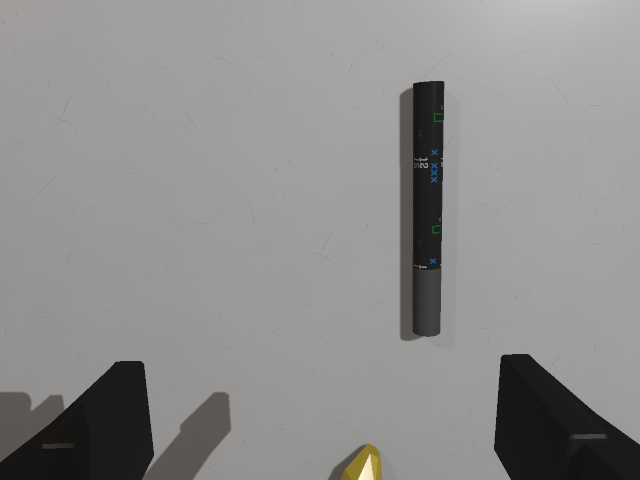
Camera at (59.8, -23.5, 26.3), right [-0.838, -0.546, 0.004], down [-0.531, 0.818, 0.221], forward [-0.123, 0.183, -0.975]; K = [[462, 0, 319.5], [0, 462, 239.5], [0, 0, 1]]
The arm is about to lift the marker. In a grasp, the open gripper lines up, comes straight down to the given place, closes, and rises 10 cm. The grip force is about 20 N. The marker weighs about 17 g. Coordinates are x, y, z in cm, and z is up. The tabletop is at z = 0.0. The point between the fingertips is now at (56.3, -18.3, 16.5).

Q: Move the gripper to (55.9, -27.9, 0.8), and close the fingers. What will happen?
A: It's held firmly, and lifts cleanly.
